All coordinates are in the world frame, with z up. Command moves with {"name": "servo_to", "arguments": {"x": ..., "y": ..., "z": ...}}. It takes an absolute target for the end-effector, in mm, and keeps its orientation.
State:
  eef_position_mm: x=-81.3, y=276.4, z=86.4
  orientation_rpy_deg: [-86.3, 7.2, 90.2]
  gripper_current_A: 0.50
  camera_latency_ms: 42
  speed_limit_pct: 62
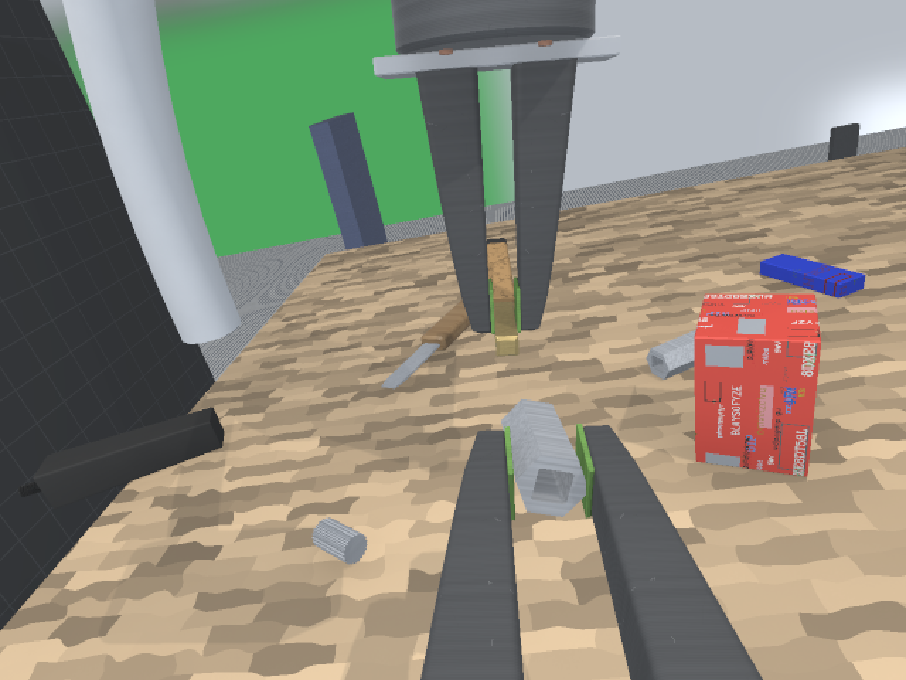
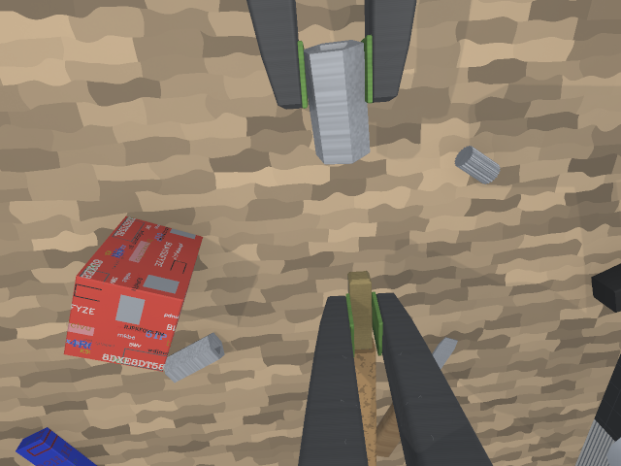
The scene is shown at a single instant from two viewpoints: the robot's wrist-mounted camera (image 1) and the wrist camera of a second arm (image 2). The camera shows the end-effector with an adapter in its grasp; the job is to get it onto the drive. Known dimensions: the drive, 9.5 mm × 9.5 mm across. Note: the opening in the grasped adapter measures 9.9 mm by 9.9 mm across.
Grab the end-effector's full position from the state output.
x=-81.3, y=276.4, z=86.4
